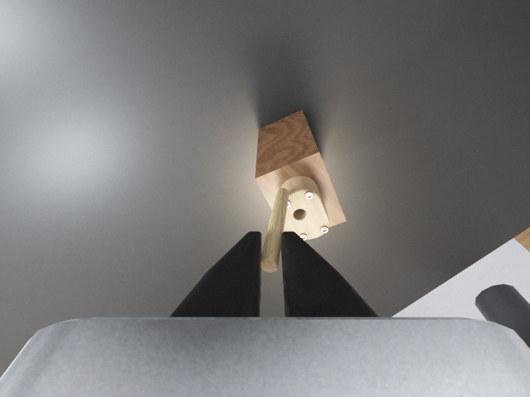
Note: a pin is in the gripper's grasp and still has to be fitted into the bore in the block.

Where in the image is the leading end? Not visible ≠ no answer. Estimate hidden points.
(282, 193)
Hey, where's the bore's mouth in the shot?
(300, 214)
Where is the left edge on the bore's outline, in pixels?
(293, 215)
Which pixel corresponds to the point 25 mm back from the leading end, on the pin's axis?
(278, 216)
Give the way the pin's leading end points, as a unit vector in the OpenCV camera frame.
[0.14, -0.51, 0.85]
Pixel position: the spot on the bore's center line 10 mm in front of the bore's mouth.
(301, 224)
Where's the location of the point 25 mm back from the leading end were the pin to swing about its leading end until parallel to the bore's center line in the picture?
(285, 216)
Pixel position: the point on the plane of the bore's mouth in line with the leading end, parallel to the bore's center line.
(282, 192)
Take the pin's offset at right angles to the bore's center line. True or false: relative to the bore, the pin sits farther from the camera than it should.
False
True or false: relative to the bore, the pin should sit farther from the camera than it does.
True
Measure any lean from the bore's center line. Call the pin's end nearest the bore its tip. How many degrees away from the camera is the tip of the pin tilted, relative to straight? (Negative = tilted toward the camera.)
1.6°
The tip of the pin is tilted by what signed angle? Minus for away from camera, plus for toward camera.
-1.6°
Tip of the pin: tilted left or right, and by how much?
Right by 8.1°
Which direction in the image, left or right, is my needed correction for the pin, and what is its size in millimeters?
Right, 8.7 mm
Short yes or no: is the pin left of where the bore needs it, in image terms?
Yes
